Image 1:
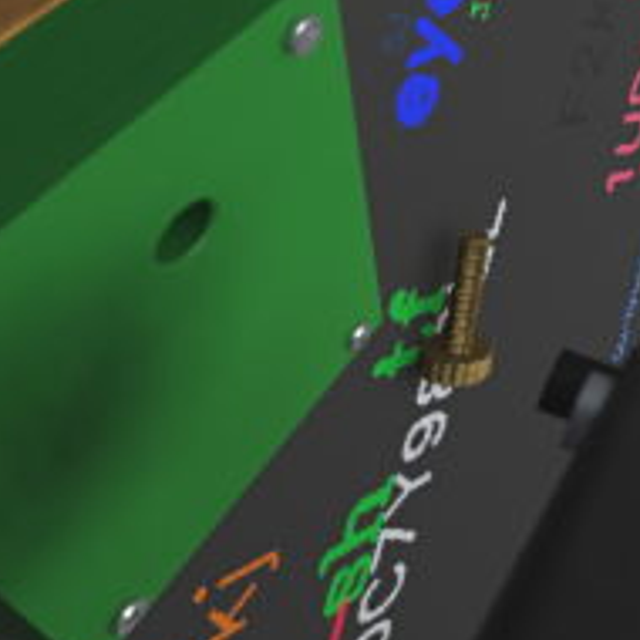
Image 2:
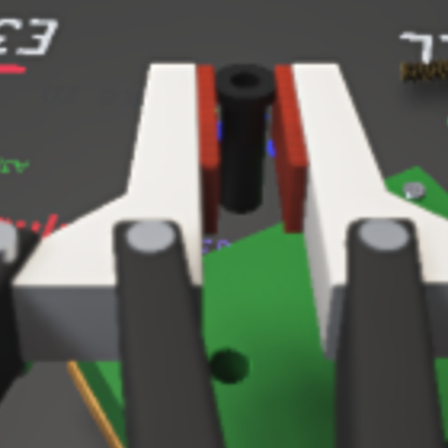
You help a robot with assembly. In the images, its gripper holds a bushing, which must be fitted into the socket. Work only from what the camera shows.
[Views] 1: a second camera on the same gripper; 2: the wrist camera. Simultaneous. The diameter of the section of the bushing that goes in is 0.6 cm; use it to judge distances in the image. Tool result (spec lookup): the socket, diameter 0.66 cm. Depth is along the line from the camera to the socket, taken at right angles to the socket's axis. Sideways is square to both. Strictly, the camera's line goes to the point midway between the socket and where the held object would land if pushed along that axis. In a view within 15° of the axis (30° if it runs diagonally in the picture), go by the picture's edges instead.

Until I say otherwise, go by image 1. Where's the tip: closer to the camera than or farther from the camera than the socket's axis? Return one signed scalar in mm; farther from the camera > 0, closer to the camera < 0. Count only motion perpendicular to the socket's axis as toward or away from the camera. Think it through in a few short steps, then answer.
Image 1: tip at [550, 378], socket at [187, 233]
Image 2: tip at [240, 199], socket at [229, 365]
Let g be the gap along the axis, d the offset away from image 1's camera, and s the offset downward in image 1
s ≈ -1.7 mm
In image 1 it looks 32.5 mm out along the axis: 0.89 g + 0.45 d = 32.5
In image 2 it looks -0.4 mm across the axis (right is positive): 0.56 d + 0.83 s = -0.4
Solving: g = 35.6 mm, d = 1.8 mm
Answer: +1.8
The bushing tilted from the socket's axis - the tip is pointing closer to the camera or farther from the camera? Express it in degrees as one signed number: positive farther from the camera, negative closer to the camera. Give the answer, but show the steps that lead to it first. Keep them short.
If it were straight, the bushing would be seen about 80° from end-on
It's seen about 85° from end-on
Its back end leans 85 - 80 = 5° farther from the camera, so its tip points closer to the camera
Answer: -5
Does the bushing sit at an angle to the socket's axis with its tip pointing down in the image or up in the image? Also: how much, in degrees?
6 degrees down
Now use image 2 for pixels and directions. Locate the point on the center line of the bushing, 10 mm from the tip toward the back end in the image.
[242, 140]
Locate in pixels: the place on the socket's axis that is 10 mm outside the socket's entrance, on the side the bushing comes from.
[232, 327]
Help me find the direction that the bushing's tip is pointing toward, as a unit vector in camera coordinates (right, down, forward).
[0.00, 0.80, 0.60]
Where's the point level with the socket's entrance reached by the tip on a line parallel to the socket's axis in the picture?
[228, 351]
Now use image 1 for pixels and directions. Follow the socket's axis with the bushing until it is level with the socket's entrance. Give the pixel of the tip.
[209, 221]
